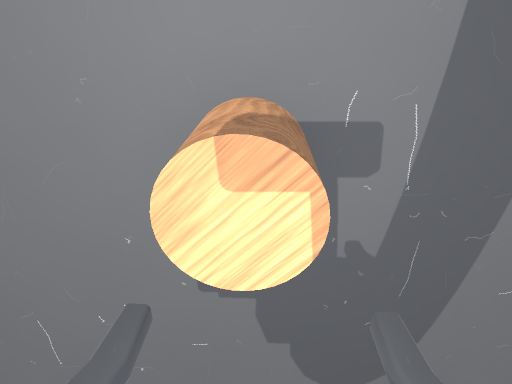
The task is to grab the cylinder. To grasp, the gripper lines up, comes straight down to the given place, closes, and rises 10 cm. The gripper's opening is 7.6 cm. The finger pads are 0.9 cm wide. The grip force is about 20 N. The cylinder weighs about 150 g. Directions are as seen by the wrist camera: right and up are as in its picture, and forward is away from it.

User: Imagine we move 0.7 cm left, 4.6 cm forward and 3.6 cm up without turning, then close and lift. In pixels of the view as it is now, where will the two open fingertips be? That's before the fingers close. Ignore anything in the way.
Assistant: (168, 204) and (323, 208)

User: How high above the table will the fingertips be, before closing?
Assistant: 3.7 cm

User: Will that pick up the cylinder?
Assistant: Yes.

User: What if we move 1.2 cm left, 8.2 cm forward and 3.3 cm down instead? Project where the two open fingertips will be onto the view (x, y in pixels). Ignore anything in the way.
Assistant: (175, 316) and (301, 320)

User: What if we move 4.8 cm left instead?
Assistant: (14, 314) and (231, 321)

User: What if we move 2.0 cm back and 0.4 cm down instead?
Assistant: (128, 356) and (396, 366)

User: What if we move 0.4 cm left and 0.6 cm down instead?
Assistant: (141, 331) and (360, 338)

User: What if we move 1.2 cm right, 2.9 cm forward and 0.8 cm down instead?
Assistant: (200, 308) and (373, 313)

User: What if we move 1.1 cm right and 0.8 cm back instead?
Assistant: (177, 324) and (415, 332)
